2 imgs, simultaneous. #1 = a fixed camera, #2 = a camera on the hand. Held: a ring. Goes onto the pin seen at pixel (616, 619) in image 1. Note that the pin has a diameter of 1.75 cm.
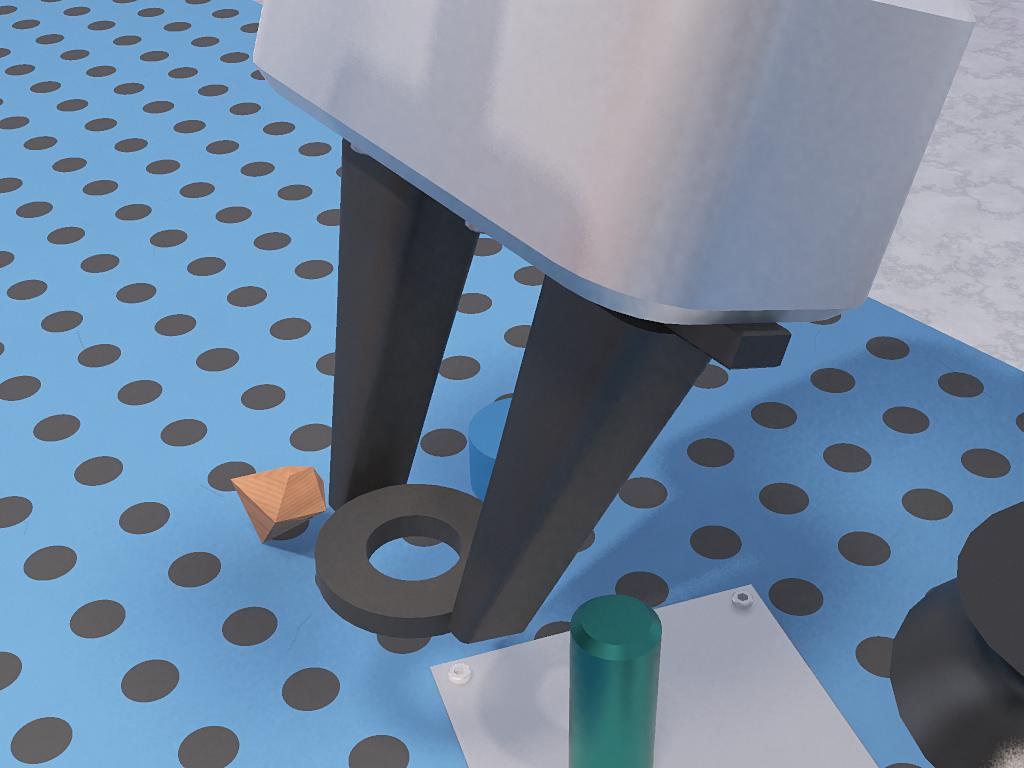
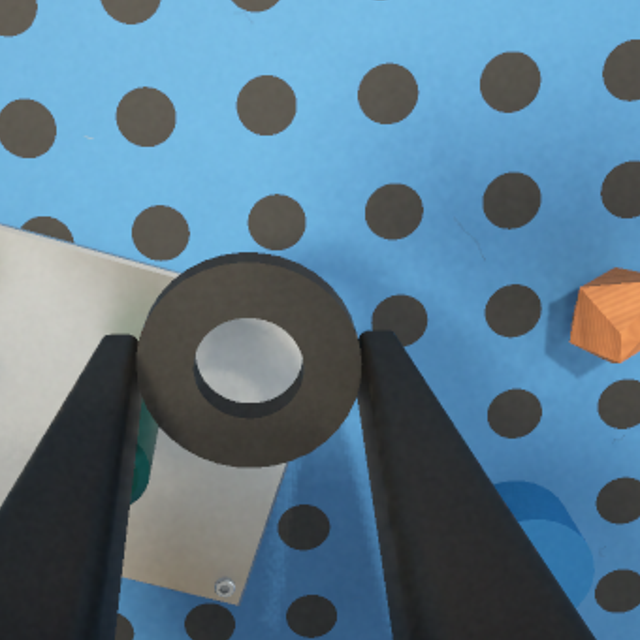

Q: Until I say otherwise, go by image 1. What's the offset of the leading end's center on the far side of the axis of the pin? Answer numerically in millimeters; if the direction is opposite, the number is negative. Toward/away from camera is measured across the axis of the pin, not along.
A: 7.2
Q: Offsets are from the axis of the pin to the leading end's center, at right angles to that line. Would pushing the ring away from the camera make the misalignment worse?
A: Yes
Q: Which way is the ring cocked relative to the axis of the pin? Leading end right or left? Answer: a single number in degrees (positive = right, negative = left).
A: -2.4
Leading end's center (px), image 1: [414, 568]
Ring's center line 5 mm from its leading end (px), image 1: [414, 548]
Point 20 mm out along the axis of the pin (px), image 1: [619, 539]
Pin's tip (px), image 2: [102, 476]
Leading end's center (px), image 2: [249, 355]
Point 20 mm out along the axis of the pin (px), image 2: [84, 539]
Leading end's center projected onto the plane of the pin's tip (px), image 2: [248, 338]
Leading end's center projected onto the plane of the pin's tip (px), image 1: [416, 596]
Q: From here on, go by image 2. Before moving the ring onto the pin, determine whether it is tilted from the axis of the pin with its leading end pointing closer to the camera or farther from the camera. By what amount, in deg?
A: Closer, 2.0 degrees
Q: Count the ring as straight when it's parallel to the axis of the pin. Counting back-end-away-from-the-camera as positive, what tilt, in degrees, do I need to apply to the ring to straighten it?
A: -2.0 degrees
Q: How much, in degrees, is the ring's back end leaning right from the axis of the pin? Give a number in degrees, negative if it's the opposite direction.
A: -1.5
